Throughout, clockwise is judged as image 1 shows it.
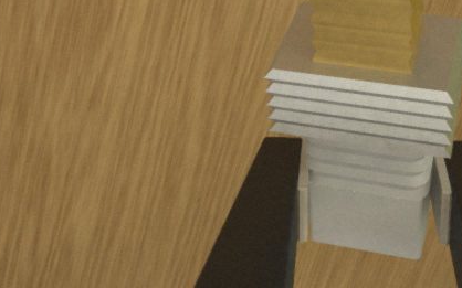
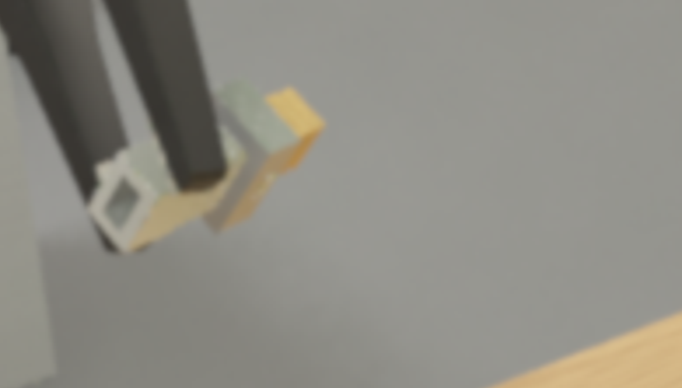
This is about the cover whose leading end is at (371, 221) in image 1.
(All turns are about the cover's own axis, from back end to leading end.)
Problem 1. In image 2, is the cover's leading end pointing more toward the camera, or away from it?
Toward

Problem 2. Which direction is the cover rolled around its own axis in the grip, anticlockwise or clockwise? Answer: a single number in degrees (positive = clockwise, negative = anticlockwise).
+12.8
